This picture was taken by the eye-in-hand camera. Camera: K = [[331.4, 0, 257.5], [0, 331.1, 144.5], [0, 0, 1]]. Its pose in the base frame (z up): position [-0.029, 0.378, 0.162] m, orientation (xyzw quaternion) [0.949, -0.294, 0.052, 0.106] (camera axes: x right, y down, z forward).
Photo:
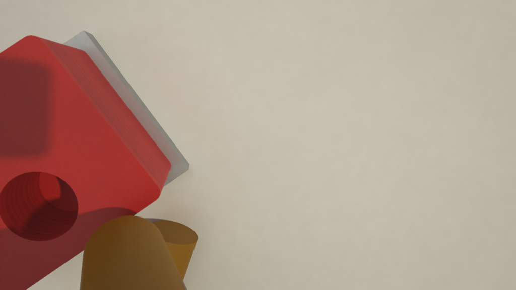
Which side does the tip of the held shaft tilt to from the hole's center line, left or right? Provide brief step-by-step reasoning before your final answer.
Tip at [125, 252]
20 mm back along its center line: [130, 278]
If it were straight, that would be at [111, 282]
The difference has a component of 18.3 px right
At about 3.28 px/mm, that's 18.3 / 3.28 = 5.6 mm
Its tail end leans asin(5.6 / 20) = 16° that way, so its tip points left
So: left
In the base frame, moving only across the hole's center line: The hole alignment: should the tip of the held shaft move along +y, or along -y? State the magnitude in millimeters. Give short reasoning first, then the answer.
Move right ≈ -34.7 mm, along [0.83, -0.55, 0.00]
Move down in the image ≈ -14.8 mm, along [-0.55, -0.83, 0.00]
y: -34.7 × -0.55 + -14.8 × -0.83 = 31.4 mm
So: 31.4 mm +y
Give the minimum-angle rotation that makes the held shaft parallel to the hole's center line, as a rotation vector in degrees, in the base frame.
[-8, -14, 0]
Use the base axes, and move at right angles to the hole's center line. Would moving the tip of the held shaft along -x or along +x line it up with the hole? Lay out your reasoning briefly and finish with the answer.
Move right ≈ -34.7 mm, along [0.83, -0.55, 0.00]
Move down in the image ≈ -14.8 mm, along [-0.55, -0.83, 0.00]
x: -34.7 × 0.83 + -14.8 × -0.55 = -20.7 mm
So: -x
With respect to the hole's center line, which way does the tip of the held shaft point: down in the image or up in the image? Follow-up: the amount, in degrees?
1° down
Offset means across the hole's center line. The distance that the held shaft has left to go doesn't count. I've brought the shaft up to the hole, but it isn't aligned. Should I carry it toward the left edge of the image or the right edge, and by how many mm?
The left edge, 34.7 mm
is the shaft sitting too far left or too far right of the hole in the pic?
too far right
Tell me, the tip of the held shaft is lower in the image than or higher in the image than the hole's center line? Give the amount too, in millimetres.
14.8 mm lower
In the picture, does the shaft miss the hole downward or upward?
It misses downward in the picture.
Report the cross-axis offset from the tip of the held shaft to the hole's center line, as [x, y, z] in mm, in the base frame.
[-20.7, 31.6, 0.0]
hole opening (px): [39, 206]
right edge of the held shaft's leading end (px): [164, 244]
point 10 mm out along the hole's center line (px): [25, 216]
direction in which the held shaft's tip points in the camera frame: [-0.43, -0.13, 0.89]
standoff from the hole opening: 14.1 mm
